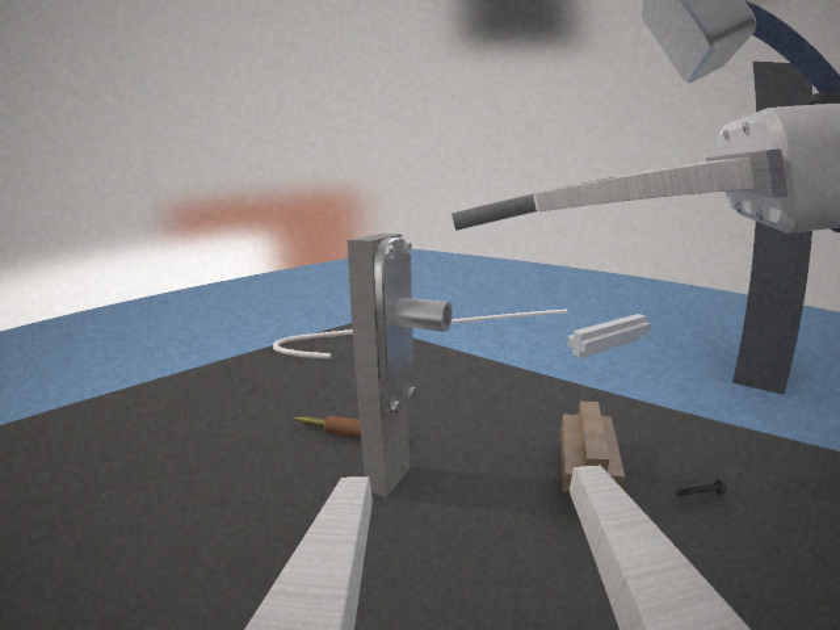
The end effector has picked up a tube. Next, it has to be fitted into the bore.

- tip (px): (453, 221)
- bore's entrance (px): (447, 316)
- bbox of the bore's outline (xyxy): [443, 305, 451, 328]
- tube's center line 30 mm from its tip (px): (519, 206)
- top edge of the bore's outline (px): (448, 305)
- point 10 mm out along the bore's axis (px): (468, 318)
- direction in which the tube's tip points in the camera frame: [-0.96, 0.22, 0.20]
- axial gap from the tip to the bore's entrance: 1.7 mm
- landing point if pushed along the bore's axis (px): (450, 221)
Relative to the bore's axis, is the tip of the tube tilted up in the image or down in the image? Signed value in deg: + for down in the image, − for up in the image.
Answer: 16.8
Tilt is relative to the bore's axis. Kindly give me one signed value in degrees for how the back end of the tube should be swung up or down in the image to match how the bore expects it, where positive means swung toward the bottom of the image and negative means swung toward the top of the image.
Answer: +16.8°
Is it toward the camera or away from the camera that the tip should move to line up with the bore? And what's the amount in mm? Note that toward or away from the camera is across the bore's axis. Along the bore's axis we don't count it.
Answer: away, 3.0 mm
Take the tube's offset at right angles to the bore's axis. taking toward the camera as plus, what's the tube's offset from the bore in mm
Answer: +3.0 mm
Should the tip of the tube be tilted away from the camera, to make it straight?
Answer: Yes
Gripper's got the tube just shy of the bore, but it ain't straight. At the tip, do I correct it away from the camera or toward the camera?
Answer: Away
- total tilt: 21.6 deg
